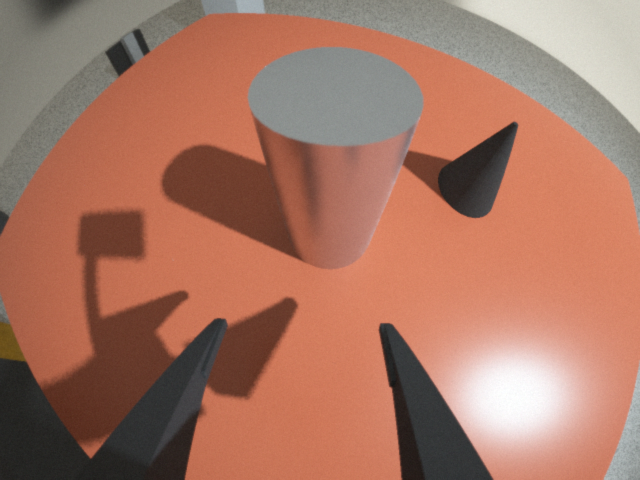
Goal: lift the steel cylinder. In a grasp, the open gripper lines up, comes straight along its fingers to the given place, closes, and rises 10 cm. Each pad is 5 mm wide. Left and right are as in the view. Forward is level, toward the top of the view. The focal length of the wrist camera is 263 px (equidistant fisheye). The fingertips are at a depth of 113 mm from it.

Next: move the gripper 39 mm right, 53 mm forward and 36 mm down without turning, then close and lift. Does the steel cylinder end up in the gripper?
No
